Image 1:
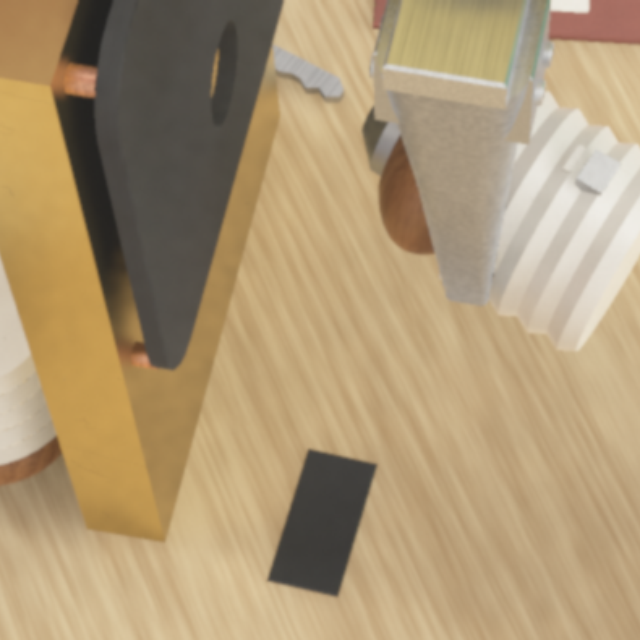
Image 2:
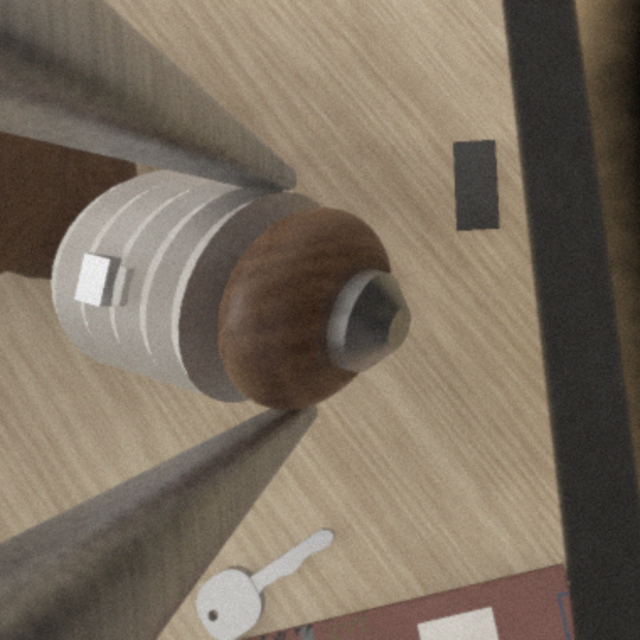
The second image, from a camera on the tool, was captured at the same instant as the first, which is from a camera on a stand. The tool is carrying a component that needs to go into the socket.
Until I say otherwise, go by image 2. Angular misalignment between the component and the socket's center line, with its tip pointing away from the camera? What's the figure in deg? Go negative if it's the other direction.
-9
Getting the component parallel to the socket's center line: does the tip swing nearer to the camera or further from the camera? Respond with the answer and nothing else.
further
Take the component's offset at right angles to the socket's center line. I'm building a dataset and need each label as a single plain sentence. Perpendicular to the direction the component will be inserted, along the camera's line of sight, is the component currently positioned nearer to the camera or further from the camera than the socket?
It is positioned further from the camera.
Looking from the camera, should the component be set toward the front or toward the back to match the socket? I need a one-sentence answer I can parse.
It should be set toward the front.
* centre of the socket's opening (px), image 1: (224,74)
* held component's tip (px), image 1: (372,114)
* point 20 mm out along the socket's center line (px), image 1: (322,90)
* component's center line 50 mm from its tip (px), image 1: (584,240)
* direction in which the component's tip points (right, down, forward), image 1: [-0.86, -0.51, 0.02]
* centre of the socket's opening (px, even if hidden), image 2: (553,312)
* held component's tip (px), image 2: (399,328)
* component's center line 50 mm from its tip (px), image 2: (193,274)
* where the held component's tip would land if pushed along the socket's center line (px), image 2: (553,311)
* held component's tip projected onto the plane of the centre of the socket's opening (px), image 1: (226,90)
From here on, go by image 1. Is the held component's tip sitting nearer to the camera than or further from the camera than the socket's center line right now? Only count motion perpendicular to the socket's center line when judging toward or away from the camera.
further
